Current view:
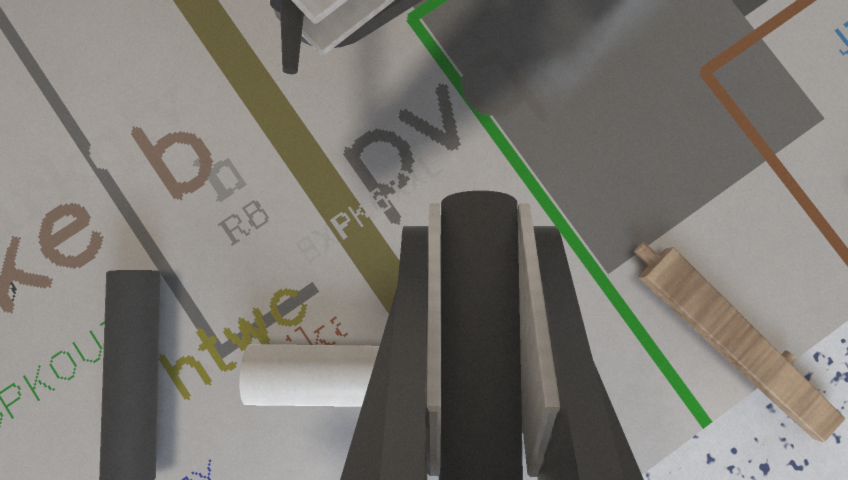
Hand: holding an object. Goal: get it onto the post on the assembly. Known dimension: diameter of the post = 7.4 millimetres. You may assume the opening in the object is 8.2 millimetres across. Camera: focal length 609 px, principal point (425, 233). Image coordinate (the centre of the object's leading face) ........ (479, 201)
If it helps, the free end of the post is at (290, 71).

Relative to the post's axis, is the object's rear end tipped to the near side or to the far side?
near side
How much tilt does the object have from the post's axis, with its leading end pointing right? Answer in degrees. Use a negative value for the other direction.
1
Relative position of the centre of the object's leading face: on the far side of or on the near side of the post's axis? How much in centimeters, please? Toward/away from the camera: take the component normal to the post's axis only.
0.34 cm to the far side
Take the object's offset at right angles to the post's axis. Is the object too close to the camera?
No.
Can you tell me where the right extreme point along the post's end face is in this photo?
(297, 71)
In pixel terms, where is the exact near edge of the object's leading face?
(485, 189)
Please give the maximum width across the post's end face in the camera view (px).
15
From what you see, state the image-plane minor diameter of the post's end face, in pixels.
6
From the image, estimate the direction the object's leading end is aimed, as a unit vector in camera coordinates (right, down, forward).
[0.01, -0.97, 0.22]
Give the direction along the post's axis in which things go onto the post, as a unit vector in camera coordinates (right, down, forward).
[0.00, -0.99, 0.13]
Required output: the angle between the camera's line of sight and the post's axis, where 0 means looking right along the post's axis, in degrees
68
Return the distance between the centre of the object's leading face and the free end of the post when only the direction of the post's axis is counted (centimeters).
1.85
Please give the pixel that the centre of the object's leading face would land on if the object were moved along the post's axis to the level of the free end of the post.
(478, 85)
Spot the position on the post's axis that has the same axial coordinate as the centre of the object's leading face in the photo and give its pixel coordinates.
(285, 193)
